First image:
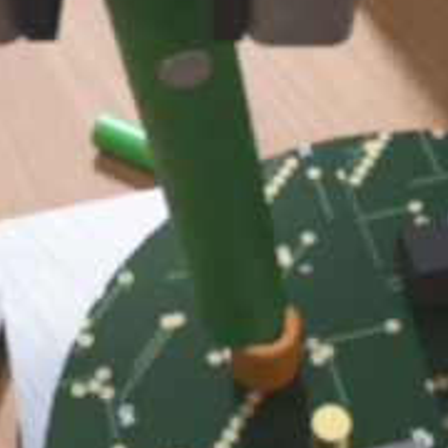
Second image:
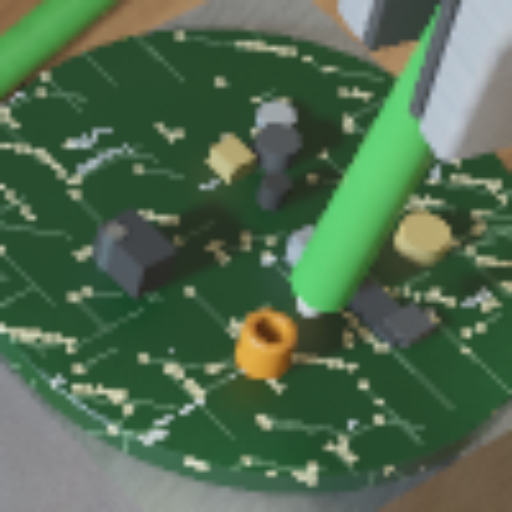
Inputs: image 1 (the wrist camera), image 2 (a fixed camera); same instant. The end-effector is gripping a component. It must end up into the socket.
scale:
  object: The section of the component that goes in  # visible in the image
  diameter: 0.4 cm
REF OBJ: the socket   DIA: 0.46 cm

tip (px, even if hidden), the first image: (249, 333)
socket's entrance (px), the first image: (264, 325)
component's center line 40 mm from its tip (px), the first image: (190, 94)
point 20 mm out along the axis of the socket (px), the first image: (266, 209)
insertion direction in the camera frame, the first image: [-0.02, 0.75, 0.66]
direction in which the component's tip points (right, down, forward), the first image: [0.11, 0.69, 0.72]
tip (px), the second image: (308, 308)
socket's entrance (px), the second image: (271, 329)
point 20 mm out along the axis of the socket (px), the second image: (299, 234)
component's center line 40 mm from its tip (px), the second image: (407, 134)
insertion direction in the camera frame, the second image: [-0.14, 0.66, 0.74]
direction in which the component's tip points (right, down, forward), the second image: [-0.26, 0.58, 0.77]
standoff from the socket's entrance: 5 mm
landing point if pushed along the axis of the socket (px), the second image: (301, 330)
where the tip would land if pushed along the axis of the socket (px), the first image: (249, 359)

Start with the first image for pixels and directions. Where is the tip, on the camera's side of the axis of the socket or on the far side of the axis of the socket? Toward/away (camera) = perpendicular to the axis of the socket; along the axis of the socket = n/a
camera's side

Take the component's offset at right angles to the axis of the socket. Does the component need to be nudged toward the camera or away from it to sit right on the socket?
Away from it

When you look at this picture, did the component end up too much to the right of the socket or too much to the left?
left

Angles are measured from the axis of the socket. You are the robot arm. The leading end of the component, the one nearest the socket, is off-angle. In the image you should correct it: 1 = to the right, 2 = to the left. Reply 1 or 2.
2

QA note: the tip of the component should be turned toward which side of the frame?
Left

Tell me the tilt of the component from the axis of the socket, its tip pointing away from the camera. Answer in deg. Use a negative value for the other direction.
5
